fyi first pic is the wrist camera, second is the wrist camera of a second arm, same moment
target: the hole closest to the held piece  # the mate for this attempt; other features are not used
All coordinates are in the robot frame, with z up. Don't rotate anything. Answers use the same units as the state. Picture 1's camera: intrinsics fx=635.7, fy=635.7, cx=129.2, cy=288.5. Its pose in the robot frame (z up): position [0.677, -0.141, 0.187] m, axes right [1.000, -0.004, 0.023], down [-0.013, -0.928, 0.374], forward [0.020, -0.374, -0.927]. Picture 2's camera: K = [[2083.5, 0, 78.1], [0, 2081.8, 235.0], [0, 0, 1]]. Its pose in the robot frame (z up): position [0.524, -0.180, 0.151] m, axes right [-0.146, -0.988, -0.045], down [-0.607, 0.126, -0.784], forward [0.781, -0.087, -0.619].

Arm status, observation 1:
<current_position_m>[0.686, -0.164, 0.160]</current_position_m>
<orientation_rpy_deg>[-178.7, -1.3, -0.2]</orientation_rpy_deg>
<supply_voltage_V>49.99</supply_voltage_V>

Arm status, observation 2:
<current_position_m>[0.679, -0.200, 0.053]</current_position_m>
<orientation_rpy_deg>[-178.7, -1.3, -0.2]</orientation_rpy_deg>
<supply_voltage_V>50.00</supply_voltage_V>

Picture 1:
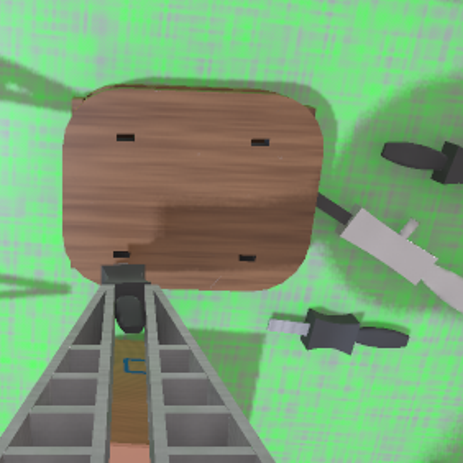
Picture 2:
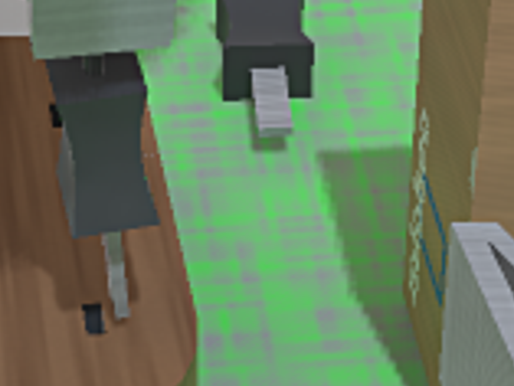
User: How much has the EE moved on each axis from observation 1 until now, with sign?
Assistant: [-0.007, -0.036, -0.107]
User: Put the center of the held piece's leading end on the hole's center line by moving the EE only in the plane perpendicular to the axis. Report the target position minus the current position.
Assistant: [0.000, 0.003, 0.000]
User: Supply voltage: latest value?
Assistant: 50.00 V
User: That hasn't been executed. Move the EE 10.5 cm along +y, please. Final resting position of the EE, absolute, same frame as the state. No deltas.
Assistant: [0.679, -0.095, 0.053]
